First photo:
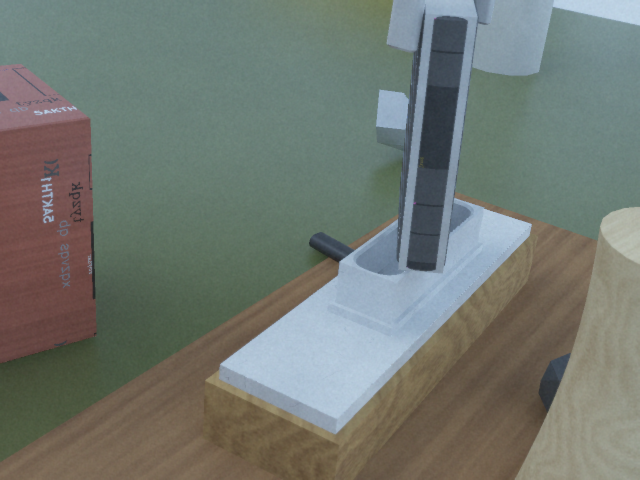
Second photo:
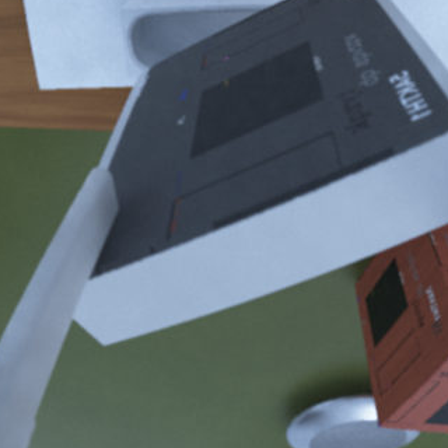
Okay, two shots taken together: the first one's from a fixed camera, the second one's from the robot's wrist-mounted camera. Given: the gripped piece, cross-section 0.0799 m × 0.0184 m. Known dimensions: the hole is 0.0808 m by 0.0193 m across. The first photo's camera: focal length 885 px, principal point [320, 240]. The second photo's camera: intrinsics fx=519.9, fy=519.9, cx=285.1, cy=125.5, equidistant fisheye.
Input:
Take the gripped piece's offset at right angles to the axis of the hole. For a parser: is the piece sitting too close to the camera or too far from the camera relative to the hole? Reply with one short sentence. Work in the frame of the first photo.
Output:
It is too close to the camera.
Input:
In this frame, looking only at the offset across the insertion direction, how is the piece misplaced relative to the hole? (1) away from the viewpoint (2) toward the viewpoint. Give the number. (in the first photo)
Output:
2
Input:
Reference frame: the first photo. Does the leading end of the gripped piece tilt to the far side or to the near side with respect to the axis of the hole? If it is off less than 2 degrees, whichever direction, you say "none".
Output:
none
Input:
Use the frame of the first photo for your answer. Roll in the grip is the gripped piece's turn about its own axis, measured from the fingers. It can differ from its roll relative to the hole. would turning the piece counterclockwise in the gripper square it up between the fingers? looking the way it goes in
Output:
no
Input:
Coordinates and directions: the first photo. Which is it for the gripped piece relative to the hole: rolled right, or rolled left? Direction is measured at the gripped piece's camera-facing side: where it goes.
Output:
right
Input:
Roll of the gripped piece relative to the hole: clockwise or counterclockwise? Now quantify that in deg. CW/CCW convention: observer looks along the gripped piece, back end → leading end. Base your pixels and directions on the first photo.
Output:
26 degrees counterclockwise
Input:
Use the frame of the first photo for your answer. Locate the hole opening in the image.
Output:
[417, 232]
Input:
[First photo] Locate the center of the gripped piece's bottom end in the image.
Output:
[420, 223]
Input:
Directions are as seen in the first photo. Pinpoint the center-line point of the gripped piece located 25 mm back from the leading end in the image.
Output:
[427, 167]
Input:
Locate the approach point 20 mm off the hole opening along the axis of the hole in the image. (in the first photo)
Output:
[424, 188]
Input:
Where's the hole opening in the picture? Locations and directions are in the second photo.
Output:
[251, 40]
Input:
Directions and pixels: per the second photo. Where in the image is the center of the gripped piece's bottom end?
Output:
[258, 41]
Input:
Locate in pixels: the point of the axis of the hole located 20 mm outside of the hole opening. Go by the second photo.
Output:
[249, 63]
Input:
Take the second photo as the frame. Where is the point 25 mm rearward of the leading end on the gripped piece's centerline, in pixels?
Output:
[259, 74]
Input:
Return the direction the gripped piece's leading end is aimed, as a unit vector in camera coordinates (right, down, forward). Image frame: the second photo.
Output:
[-0.05, -0.50, 0.86]
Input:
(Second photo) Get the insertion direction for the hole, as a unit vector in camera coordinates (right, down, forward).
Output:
[-0.02, -0.48, 0.88]
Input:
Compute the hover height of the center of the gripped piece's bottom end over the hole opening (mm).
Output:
5.5
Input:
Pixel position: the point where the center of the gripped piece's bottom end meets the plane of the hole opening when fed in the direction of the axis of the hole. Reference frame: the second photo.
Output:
[259, 36]
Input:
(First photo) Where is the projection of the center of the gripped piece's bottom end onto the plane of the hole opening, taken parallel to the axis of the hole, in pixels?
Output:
[418, 235]
